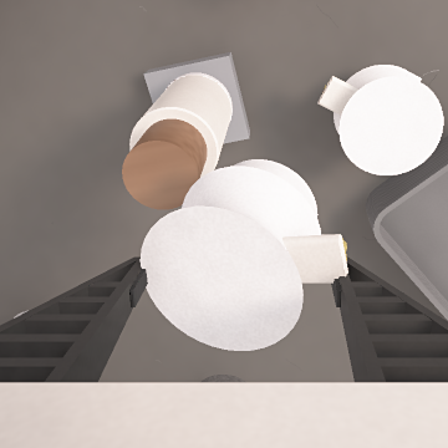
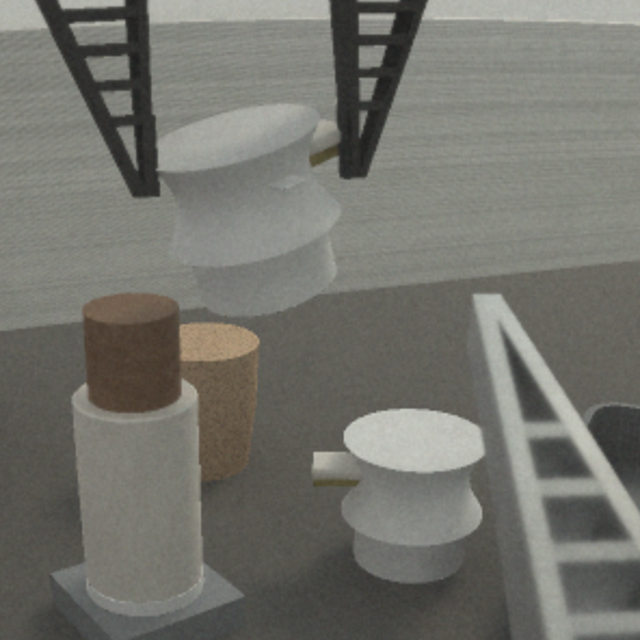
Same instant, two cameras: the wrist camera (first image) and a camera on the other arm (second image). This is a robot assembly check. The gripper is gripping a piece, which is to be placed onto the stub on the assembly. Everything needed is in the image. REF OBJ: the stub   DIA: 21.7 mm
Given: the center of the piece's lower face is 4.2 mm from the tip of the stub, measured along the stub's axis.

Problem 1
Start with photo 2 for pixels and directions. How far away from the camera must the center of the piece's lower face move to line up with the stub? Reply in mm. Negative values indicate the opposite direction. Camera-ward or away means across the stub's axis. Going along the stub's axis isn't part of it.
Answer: -2.3
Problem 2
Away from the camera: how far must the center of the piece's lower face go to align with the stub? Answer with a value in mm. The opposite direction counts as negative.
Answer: -2.3
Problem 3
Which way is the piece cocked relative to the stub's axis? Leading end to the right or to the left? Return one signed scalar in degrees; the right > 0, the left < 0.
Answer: 14
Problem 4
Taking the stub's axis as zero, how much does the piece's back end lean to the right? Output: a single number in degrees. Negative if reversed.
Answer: -14
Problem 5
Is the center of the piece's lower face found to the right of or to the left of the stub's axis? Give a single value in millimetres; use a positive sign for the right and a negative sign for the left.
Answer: 31.1
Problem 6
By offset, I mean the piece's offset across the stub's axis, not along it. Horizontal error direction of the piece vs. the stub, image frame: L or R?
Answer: R
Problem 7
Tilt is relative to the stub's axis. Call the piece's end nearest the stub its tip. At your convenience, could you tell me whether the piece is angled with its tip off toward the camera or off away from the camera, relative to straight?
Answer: Away
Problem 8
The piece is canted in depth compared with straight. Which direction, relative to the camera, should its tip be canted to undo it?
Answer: Toward the camera
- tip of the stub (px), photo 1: [160, 176]
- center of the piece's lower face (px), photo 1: [264, 208]
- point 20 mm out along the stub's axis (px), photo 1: [142, 208]
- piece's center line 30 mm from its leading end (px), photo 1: [227, 268]
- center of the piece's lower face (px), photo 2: [269, 284]
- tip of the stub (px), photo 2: [130, 307]
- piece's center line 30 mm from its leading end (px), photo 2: [237, 160]
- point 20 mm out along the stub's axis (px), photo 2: [127, 220]
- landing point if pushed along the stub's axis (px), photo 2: [269, 301]
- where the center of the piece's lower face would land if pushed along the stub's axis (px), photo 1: [265, 202]
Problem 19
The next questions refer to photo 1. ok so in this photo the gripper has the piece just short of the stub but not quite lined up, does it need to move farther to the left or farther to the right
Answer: farther to the left
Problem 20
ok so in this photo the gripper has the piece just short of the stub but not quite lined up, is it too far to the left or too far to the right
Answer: too far to the right
